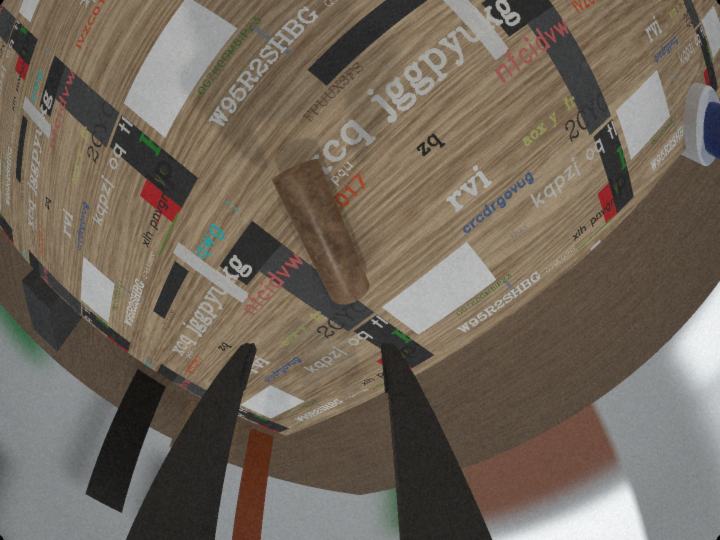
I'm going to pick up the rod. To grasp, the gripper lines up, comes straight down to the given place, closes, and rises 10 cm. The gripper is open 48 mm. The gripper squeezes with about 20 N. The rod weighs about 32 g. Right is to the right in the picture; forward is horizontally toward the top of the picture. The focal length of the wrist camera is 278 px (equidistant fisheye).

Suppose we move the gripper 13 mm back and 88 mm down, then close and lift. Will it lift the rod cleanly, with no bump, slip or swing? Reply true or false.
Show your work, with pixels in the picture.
Open fingertips: (295, 256) and (368, 253)
Their height above the table: 8 mm
Way in: clear.
The fingers overlap it by 20 mm from their tips.
Width at the pads: 29 mm
Once gripped, the pads press on it about 15° from head-on.
Weight: about 32 g
Center of mass: (325, 235), 18 mm horizontally from the middle of where it's gripped
The pads can hold that.
Answer: true

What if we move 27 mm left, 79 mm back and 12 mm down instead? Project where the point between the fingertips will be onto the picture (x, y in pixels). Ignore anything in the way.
(289, 411)

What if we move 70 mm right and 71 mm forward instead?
(552, 162)

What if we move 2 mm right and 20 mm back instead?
(326, 376)

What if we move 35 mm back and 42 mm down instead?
(329, 329)
